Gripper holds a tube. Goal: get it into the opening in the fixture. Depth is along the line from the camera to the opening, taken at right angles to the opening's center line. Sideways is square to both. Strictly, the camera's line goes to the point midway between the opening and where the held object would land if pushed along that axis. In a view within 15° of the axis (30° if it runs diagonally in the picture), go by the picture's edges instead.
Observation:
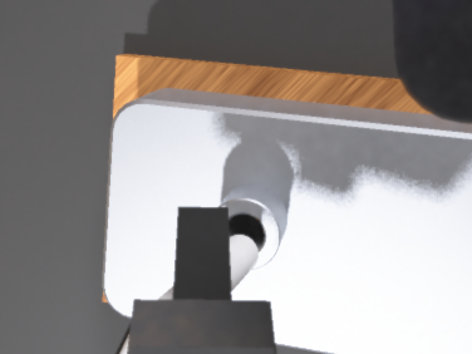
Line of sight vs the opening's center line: 20.7°
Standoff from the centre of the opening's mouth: 2.3 mm
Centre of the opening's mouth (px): [243, 234]
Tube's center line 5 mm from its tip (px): [234, 258]
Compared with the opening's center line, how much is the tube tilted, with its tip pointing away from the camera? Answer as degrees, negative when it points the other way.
2.3
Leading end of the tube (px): [240, 253]
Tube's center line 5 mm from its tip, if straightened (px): [236, 260]
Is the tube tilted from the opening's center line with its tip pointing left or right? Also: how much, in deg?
6.1° right
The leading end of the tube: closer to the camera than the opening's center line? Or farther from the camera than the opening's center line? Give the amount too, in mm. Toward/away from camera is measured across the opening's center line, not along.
3.6 mm farther
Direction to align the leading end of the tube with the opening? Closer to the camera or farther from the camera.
Closer
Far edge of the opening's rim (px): [234, 251]
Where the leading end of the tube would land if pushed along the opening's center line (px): [242, 250]
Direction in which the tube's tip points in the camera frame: [0.31, 0.01, 0.95]
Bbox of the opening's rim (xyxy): [223, 214, 264, 254]
